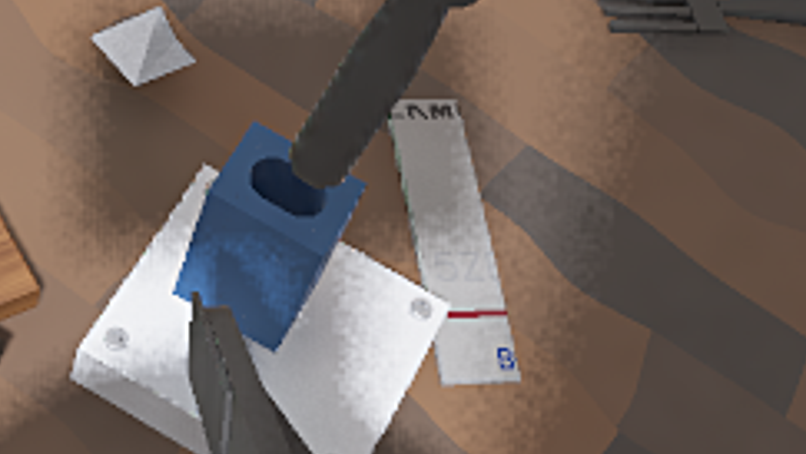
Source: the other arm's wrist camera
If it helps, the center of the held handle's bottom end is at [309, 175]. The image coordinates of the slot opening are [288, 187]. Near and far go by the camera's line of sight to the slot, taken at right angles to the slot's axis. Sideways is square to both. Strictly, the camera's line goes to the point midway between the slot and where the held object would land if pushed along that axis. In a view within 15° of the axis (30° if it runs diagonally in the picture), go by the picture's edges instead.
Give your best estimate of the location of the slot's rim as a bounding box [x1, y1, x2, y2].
[249, 157, 327, 217]
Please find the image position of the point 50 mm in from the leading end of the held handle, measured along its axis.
[411, 16]
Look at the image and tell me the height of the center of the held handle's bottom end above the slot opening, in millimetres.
7 mm
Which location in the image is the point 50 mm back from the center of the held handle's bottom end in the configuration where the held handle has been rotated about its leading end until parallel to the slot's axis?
[382, 2]
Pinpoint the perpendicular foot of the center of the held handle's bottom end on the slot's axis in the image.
[296, 167]
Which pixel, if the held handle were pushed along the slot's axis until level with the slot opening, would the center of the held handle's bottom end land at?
[301, 194]
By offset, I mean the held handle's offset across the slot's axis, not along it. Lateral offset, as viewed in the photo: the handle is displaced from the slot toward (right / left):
Right
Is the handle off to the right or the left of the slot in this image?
The right
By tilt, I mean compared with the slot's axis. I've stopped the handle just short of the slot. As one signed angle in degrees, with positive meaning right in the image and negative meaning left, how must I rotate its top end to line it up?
-5.9°
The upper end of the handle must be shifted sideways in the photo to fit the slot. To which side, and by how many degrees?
Left, 5.9°
